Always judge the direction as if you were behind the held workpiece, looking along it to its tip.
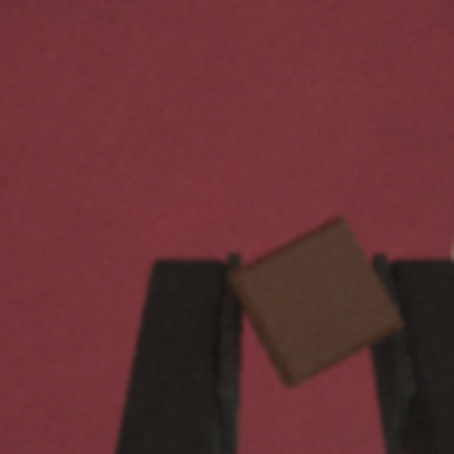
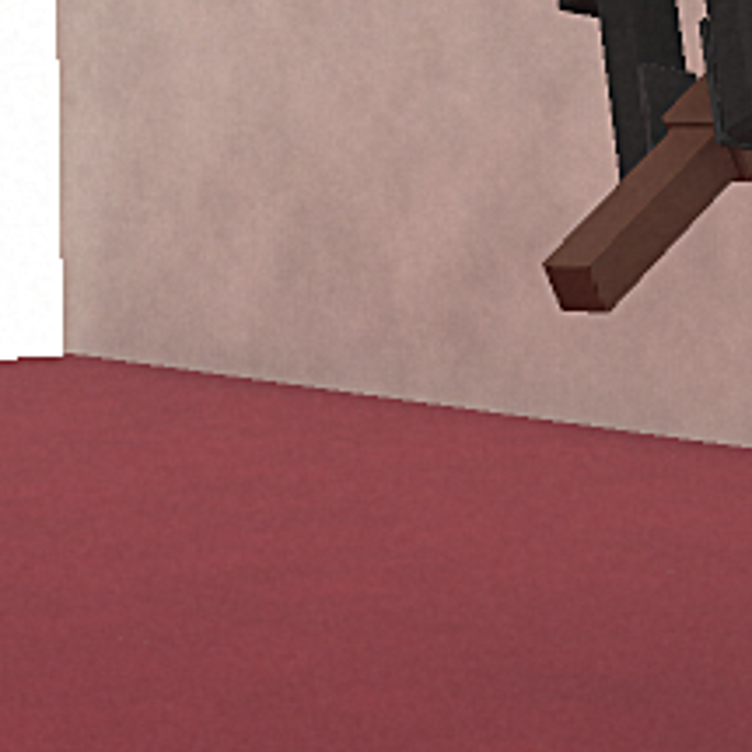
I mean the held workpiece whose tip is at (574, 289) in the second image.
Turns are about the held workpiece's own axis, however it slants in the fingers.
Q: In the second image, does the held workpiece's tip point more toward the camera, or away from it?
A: Toward

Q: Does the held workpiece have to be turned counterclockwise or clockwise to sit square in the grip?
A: Clockwise
